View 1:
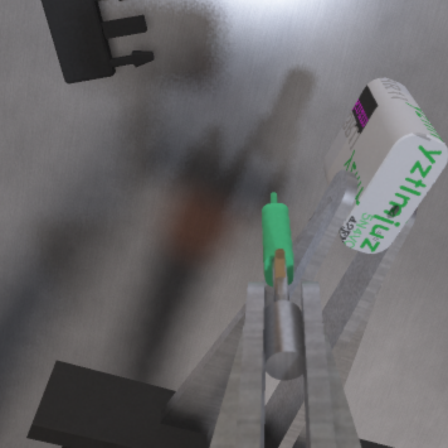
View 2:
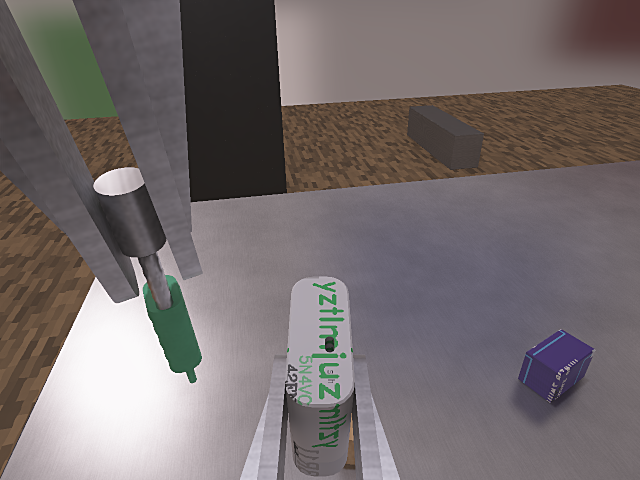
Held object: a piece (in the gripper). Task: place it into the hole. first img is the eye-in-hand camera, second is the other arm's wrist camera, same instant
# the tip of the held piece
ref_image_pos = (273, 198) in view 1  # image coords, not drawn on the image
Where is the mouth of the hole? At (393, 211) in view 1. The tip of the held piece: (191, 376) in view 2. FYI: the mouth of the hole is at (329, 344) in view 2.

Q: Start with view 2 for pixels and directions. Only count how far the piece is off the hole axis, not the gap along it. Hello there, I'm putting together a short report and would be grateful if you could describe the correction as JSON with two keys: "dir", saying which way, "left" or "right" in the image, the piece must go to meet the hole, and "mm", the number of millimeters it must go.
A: {"dir": "right", "mm": 29}
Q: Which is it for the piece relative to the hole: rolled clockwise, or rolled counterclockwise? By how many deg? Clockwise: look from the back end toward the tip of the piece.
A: counterclockwise, 26°
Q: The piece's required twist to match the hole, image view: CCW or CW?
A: CW
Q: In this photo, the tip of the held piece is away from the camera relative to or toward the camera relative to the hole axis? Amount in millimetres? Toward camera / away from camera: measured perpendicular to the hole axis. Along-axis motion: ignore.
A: toward, 1 mm
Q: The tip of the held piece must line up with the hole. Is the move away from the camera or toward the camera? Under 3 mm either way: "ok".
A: ok
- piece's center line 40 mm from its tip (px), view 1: (283, 330)
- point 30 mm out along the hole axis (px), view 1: (430, 302)
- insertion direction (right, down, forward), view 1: [-0.04, -0.47, 0.88]
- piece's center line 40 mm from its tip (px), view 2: (136, 223)
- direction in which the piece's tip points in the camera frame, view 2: [0.00, 0.76, 0.65]
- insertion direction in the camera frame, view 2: [0.00, 0.76, 0.65]
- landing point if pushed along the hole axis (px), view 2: (192, 376)
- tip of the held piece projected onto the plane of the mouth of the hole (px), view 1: (273, 198)
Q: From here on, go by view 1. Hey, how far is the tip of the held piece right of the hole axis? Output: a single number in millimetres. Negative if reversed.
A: -27
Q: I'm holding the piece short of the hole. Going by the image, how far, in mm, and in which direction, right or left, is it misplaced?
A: 27 mm, left
